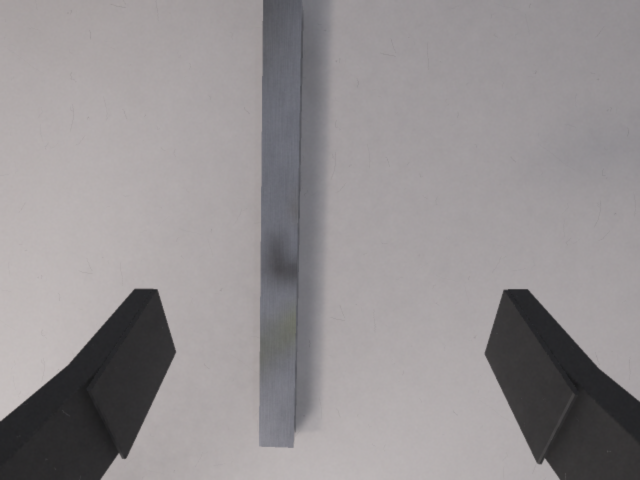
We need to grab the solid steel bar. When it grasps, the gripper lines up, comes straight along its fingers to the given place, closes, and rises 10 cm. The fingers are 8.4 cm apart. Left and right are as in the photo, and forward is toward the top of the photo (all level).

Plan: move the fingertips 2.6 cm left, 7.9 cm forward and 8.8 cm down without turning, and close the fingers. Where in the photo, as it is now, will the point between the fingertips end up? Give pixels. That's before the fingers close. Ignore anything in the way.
[275, 104]

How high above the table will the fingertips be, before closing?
3.0 cm

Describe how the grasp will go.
The fingers miss it, and close on air.

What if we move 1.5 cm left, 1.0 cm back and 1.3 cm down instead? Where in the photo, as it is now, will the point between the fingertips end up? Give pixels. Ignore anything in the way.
[278, 340]

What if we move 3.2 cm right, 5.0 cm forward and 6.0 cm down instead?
[408, 156]

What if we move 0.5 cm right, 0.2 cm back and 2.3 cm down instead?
[345, 306]

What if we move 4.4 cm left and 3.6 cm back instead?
[164, 450]
